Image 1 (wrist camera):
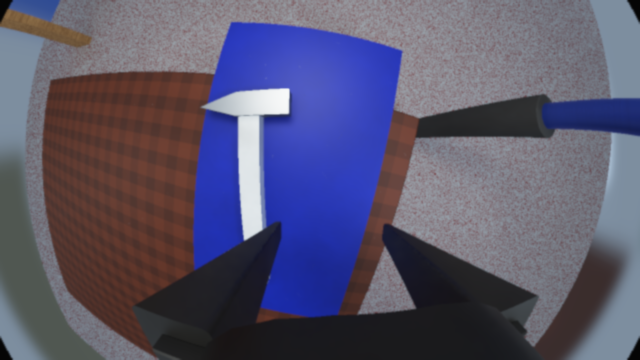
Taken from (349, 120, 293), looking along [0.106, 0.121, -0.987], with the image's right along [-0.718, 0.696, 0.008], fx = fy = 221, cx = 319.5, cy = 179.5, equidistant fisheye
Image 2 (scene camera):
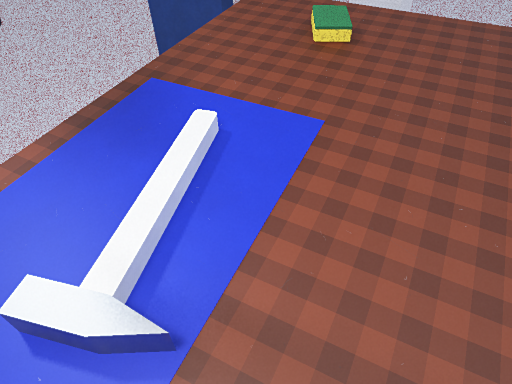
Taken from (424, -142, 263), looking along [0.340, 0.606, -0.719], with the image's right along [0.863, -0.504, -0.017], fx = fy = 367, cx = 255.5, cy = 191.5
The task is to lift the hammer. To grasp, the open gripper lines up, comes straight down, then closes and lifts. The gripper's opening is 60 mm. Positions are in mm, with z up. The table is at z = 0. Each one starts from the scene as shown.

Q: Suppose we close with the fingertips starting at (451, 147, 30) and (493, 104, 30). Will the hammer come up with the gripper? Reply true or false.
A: false

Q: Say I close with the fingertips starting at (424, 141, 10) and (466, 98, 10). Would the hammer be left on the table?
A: Yes
